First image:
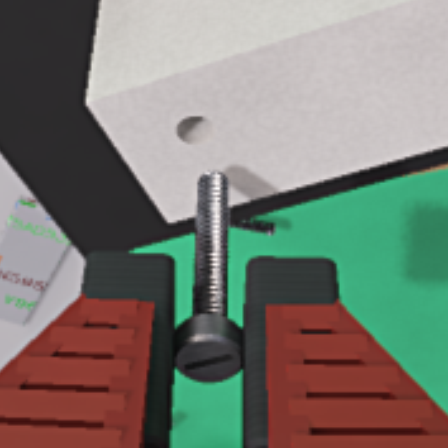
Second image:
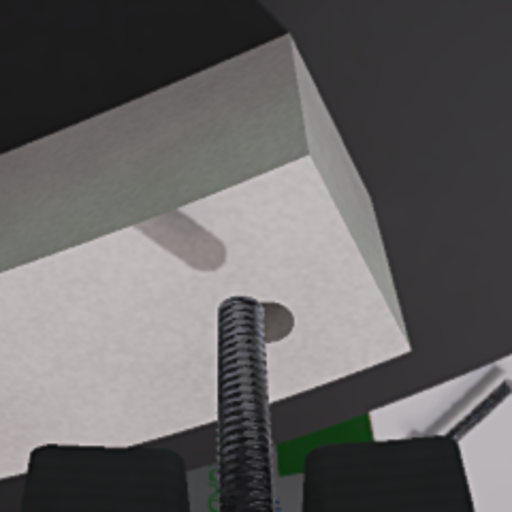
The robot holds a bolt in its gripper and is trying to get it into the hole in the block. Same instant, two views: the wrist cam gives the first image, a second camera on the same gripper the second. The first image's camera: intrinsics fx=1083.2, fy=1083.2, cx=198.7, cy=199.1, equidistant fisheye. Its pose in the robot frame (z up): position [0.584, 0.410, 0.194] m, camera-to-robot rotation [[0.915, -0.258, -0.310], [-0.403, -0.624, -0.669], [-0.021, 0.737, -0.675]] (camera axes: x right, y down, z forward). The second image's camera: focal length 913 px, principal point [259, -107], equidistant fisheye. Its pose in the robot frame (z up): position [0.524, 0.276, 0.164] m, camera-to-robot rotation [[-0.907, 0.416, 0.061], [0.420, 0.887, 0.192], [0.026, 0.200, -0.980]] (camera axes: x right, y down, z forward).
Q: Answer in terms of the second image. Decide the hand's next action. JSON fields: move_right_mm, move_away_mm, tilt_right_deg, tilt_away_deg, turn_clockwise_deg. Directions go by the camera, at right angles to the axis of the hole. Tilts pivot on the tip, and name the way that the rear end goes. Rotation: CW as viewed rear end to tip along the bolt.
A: {"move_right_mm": 2.2, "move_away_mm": 4.8, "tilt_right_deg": 0, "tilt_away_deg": -8, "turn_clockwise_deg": 0}
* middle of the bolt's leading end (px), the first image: [213, 181]
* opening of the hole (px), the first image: [195, 130]
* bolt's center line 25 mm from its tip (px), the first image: [209, 327]
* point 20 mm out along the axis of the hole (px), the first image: [191, 255]
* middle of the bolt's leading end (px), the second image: [240, 310]
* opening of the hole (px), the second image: [266, 322]
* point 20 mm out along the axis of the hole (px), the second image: [275, 484]
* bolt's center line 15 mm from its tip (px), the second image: [244, 451]
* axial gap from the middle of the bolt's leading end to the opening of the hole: 4.1 mm
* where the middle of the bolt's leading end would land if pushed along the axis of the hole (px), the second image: [240, 281]
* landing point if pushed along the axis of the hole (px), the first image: [213, 158]
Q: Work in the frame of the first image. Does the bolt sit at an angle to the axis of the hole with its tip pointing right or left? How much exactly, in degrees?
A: 0°
